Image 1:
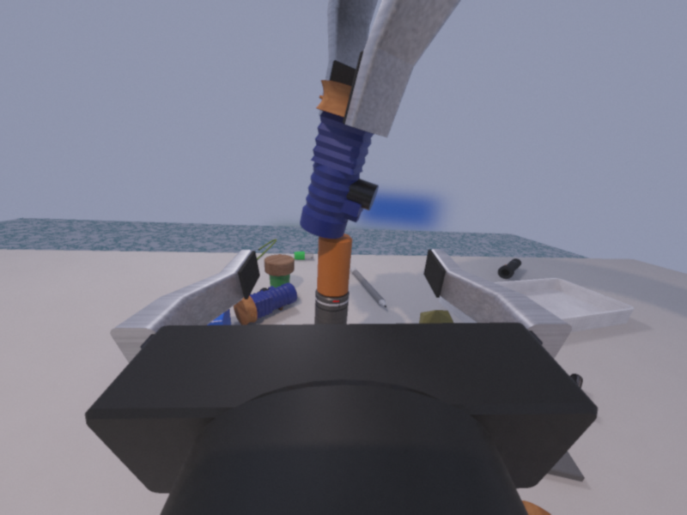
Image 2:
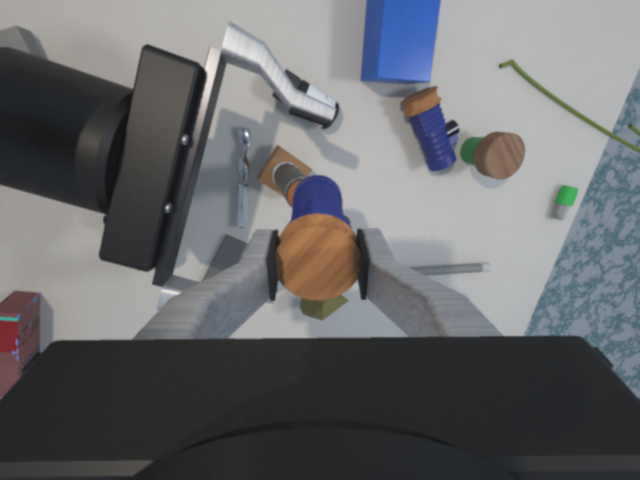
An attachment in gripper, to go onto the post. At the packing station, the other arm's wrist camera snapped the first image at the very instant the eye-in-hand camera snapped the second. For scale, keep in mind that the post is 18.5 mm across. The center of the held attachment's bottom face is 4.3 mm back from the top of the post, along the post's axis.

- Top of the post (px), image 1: (335, 235)
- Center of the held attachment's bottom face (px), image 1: (322, 227)
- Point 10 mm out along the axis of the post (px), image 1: (336, 217)
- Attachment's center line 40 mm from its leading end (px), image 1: (342, 147)
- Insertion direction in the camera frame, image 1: [-0.07, 0.94, 0.33]
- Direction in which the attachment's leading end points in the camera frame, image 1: [-0.27, 0.84, 0.46]
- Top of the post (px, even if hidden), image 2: (314, 210)
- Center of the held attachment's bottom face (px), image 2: (317, 197)
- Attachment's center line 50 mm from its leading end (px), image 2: (317, 249)
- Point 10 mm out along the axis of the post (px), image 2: (319, 216)
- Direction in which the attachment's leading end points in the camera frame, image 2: [-0.01, -0.48, 0.87]
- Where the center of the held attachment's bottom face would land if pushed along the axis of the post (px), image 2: (315, 195)
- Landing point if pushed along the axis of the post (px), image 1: (321, 235)
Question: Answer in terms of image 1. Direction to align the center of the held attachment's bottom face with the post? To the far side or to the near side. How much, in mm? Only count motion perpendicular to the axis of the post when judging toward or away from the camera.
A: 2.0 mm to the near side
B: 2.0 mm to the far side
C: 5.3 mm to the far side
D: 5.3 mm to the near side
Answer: B
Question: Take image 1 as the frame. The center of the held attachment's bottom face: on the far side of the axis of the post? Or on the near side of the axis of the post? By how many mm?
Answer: Near side, 2.0 mm
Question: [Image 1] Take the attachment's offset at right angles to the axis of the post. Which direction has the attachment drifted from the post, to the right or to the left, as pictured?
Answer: It has drifted to the left.
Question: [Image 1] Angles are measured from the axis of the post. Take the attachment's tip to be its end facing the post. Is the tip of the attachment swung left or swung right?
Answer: It's swung left.
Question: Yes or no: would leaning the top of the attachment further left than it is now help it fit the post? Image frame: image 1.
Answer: yes
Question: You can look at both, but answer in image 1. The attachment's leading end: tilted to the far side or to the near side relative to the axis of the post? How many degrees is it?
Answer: Far side, 10 deg
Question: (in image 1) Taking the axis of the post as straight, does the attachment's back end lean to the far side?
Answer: No
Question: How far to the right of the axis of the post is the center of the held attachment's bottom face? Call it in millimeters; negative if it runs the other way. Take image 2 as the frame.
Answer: +0.4
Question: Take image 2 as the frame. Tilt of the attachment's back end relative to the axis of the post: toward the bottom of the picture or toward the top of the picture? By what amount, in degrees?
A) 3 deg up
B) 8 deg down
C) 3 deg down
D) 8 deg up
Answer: B
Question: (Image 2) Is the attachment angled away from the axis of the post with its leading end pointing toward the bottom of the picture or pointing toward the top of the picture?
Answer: Up
